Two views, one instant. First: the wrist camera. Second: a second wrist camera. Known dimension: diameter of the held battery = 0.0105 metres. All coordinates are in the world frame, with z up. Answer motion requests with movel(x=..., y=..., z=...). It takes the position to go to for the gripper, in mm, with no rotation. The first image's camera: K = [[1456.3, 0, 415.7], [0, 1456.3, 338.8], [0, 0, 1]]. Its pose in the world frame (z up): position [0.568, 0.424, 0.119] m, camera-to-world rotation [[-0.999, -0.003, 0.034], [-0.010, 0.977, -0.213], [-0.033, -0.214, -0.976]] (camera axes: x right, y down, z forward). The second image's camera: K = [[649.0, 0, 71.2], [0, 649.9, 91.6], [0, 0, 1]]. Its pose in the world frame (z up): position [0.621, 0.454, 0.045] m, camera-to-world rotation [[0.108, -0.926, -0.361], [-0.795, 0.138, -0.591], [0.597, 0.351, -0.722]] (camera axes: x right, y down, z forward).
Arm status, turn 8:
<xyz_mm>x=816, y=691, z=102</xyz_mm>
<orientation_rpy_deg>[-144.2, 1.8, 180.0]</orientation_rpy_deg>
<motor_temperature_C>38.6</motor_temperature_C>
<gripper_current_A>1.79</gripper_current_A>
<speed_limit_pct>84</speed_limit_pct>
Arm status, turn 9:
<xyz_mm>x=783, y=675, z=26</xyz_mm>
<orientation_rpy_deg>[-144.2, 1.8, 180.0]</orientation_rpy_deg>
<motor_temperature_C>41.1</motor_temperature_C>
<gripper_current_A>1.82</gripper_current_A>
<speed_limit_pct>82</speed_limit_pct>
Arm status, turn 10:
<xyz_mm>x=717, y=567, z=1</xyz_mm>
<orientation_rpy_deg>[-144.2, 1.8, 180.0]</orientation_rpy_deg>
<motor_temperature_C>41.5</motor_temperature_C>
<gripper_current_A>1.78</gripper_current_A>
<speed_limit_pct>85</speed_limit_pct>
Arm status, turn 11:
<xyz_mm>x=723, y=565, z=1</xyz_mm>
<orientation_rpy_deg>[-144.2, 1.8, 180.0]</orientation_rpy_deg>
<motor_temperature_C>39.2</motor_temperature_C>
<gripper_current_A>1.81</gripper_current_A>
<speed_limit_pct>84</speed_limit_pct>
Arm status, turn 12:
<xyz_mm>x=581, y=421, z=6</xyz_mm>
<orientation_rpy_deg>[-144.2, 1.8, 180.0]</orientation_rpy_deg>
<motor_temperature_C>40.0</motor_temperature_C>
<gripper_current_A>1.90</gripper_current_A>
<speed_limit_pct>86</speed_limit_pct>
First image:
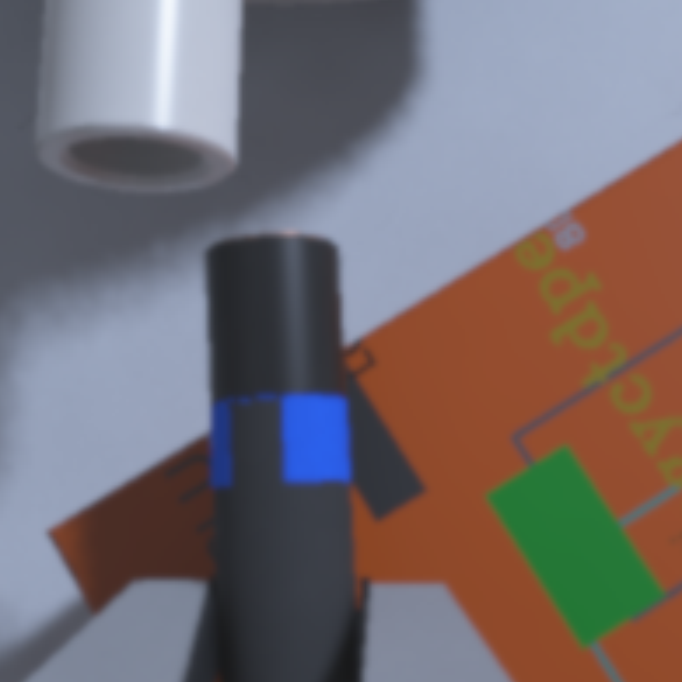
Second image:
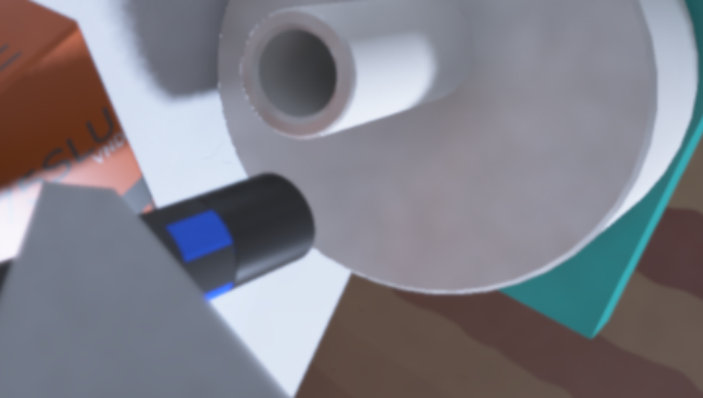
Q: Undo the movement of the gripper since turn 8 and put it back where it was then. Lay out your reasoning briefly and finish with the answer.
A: Now at x=581, y=421, z=6
Move by x=235, y=270, z=96
x: 581 + 235 = 816
y: 421 + 270 = 691
z: 6 + 96 = 102
=> movel(x=816, y=691, z=102)
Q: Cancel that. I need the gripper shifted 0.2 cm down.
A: movel(x=581, y=421, z=4)
